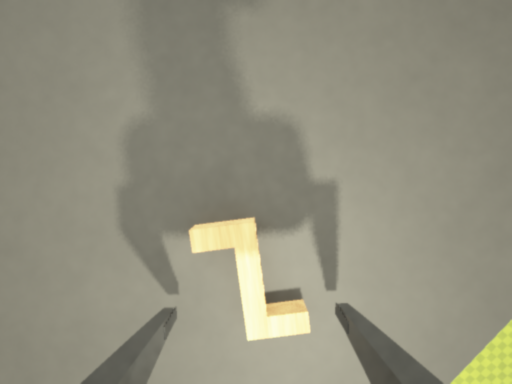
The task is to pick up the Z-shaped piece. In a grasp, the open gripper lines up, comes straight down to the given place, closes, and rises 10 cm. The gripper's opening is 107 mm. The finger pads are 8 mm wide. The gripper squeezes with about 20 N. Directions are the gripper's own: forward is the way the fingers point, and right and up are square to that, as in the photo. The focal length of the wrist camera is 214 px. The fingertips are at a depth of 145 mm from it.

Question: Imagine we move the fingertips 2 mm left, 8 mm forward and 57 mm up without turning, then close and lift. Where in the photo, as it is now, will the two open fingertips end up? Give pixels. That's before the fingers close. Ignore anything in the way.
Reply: (173, 225) and (328, 222)

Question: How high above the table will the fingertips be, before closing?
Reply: 5 mm

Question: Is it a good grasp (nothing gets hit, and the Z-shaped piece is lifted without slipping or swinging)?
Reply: Yes
